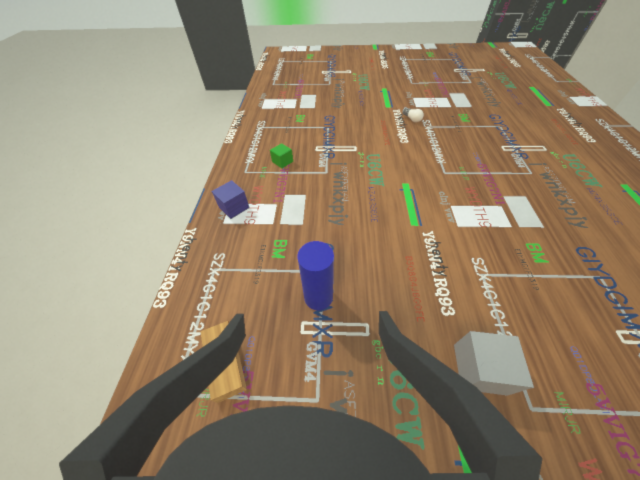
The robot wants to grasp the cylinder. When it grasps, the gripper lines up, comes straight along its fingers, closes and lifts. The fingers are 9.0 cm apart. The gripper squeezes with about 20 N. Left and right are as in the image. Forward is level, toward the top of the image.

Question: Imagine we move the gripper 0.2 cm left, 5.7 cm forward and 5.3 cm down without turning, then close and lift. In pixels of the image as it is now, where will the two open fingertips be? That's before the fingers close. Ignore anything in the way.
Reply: (266, 286) and (361, 284)

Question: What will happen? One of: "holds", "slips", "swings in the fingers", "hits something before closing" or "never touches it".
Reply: slips

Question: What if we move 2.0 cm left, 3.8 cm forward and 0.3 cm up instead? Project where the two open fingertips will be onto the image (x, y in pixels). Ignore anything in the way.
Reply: (225, 273) and (345, 271)

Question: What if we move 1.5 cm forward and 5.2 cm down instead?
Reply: (262, 330) and (367, 328)

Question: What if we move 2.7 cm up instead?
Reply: (233, 308) and (385, 305)

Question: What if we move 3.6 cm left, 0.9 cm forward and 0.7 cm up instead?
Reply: (191, 309) and (324, 306)
